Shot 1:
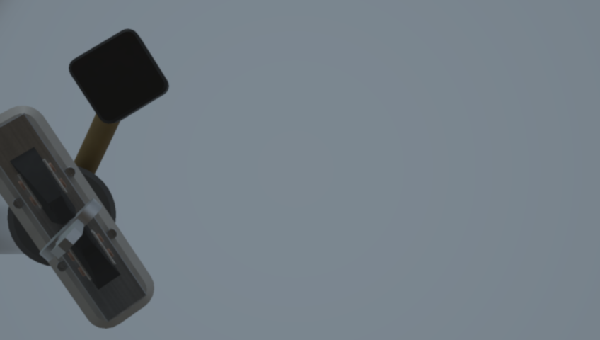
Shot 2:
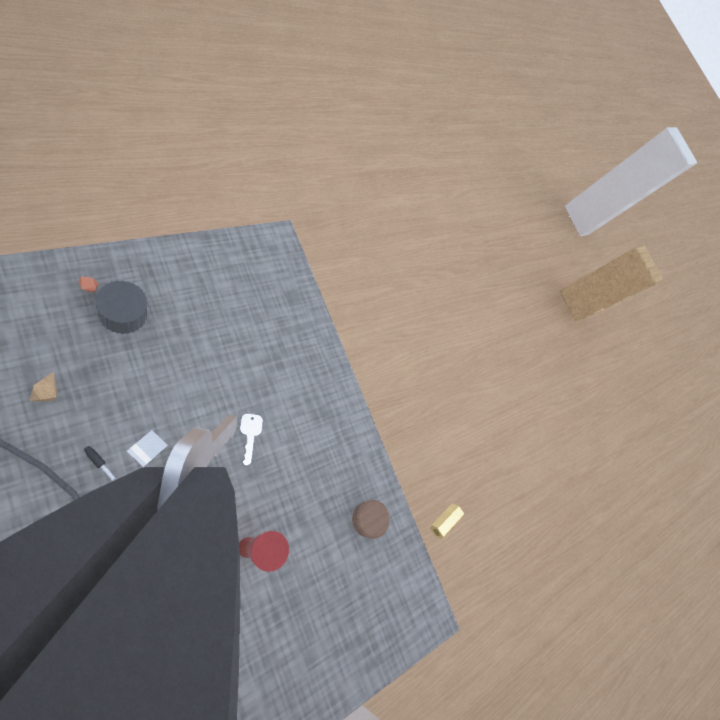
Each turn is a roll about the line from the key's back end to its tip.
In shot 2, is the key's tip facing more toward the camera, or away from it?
away

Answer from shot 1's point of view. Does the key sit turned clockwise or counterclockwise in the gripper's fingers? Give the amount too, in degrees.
14 deg counterclockwise

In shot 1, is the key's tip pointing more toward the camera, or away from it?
toward
